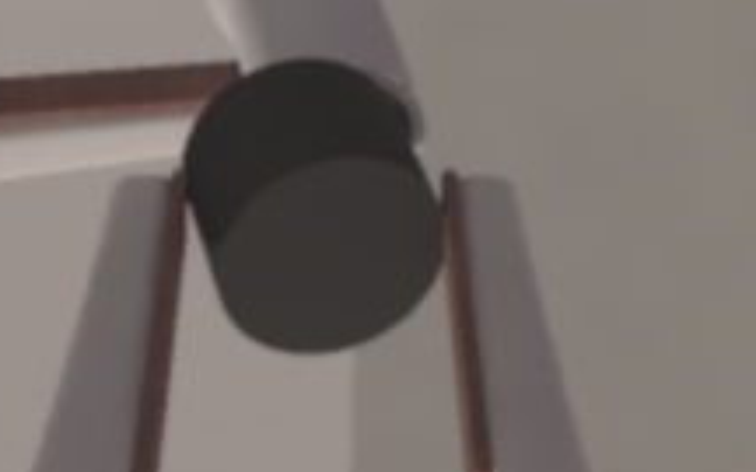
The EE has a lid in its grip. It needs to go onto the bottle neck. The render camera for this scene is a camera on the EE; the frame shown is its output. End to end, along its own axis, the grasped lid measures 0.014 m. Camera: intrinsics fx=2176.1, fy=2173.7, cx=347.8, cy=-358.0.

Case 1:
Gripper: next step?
Swing the lid's rear end 4° to the left, pivoting on its leading end. Shift the lid 4.6 mm to the right and 1.4 mm away from the viewer. Then slide it straight on.

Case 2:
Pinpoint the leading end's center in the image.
(289, 150)

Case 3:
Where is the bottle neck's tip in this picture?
(347, 139)

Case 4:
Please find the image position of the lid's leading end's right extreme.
(394, 111)

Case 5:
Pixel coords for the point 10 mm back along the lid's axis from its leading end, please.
(321, 228)

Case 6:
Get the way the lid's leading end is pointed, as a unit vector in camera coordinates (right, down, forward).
[-0.26, -0.38, 0.89]

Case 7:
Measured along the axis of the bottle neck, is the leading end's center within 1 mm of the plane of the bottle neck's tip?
Yes

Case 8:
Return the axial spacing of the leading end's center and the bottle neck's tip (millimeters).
0.9 mm

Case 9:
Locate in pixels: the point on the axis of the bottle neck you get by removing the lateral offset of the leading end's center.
(349, 146)

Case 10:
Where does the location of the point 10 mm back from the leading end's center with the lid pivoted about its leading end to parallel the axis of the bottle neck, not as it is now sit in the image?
(313, 230)

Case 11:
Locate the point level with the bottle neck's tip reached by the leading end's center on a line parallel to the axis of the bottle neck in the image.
(288, 144)

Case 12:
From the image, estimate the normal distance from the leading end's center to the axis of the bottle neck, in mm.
4.9 mm
